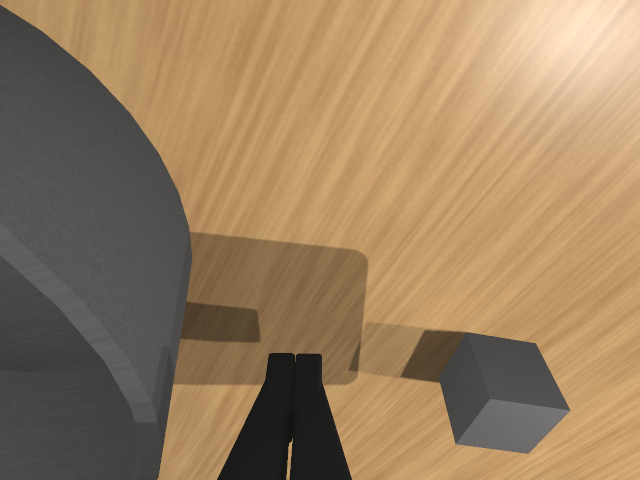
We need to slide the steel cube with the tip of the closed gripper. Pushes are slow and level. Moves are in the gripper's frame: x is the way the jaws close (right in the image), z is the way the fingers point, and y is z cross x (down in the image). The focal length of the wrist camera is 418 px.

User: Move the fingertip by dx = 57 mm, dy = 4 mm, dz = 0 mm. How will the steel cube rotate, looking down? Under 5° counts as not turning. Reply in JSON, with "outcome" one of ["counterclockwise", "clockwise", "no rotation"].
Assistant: {"outcome": "clockwise"}

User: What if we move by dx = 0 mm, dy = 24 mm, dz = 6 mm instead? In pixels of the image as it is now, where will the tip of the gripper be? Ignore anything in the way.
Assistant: [299, 402]

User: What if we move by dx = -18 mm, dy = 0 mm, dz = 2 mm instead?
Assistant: [230, 363]
